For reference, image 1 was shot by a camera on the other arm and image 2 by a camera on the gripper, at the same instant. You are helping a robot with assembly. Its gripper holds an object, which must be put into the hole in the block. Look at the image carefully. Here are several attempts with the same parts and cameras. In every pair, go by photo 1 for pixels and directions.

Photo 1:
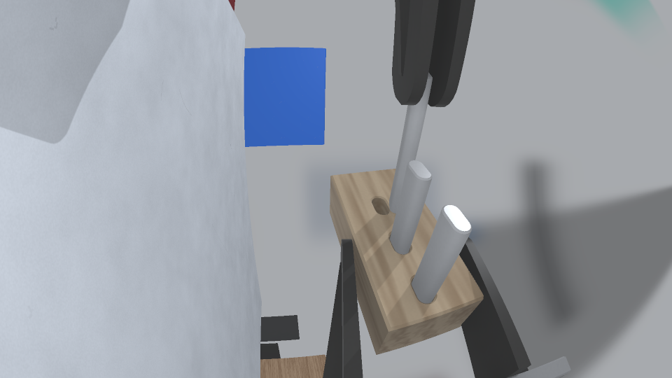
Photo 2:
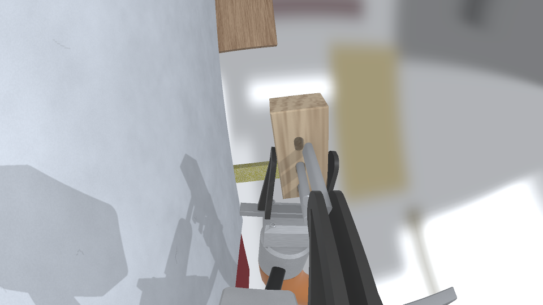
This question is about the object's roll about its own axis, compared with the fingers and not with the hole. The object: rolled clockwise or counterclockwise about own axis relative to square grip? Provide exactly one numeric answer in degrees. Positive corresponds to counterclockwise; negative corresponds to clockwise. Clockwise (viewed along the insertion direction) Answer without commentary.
-11

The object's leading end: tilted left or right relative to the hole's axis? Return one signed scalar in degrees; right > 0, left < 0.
-1

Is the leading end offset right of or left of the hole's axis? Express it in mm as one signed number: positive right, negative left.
5.6
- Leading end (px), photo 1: x=395, y=205

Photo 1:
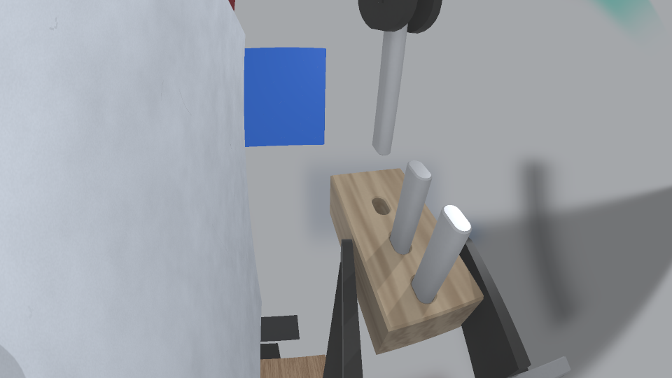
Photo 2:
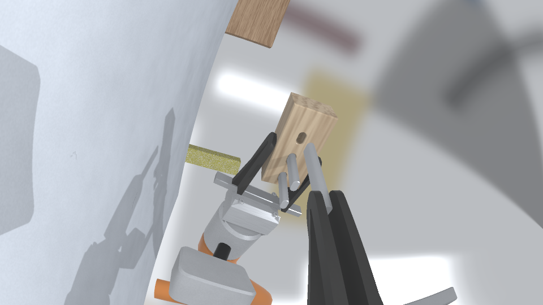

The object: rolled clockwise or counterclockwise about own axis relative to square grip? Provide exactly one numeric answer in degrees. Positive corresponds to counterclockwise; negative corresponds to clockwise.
-17

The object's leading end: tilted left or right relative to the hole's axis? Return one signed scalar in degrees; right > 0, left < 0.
0

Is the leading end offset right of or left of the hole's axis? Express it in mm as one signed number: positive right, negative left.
-3.1
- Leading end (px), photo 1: x=381, y=149
